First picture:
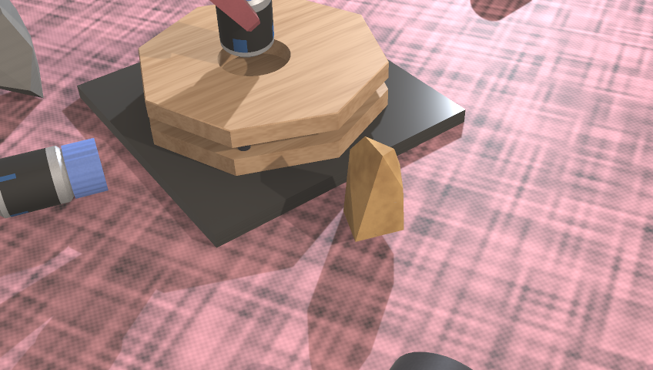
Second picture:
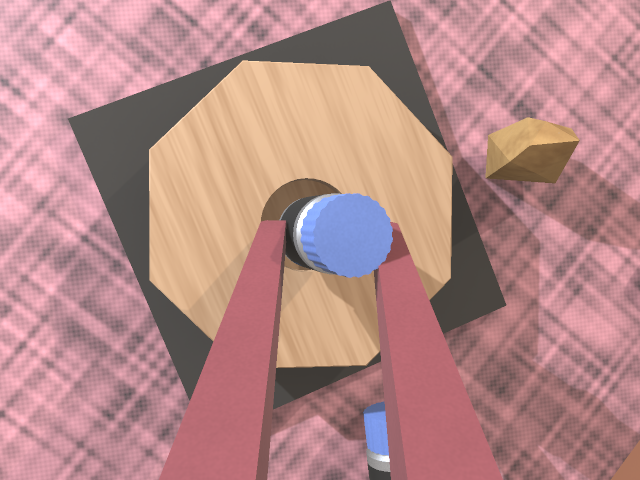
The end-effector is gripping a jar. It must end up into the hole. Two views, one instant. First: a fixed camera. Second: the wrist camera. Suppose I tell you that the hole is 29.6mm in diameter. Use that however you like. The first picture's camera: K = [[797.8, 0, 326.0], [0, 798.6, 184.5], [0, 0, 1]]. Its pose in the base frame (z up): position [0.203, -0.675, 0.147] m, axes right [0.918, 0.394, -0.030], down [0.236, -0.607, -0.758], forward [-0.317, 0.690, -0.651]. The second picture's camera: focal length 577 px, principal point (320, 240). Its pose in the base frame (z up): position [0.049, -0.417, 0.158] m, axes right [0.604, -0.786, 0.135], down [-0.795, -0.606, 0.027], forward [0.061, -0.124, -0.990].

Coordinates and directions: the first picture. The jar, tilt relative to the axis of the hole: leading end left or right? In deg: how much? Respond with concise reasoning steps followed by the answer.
Leading end at (247, 43)
10 mm back along its center line: (245, 22)
If it were straight, that would be at (245, 20)
The difference has a component of 0.3 px right
At about 2.59 px/mm, that's 0.3 / 2.59 = 0.1 mm
Its rear end leans asin(0.1 / 10) = 1° that way, so its leading end points left
Answer: Left, 1 degree
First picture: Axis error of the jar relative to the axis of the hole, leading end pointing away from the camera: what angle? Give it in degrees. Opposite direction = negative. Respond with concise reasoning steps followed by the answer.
If it were straight, the jar would be seen about 60° from end-on
It's seen about 51° from end-on
Its rear end leans 60 - 51 = 9° toward the camera, so its leading end points away from the camera
Answer: 9
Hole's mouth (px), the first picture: (254, 56)
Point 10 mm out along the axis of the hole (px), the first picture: (251, 34)
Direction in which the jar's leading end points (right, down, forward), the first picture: [0.00, 0.65, 0.76]
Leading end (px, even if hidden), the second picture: (310, 232)
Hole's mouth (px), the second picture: (307, 225)
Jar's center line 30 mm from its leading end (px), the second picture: (341, 234)
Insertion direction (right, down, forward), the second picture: [-0.14, -0.03, 0.99]
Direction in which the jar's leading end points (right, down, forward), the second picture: [-0.28, -0.03, 0.96]
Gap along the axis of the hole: 6.3 mm
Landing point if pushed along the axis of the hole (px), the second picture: (307, 231)
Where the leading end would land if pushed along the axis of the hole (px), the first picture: (249, 56)
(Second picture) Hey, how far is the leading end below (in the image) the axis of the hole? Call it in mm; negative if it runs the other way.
2.1
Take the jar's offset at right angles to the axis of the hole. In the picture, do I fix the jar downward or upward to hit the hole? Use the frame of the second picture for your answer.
Fix it upward in the picture.
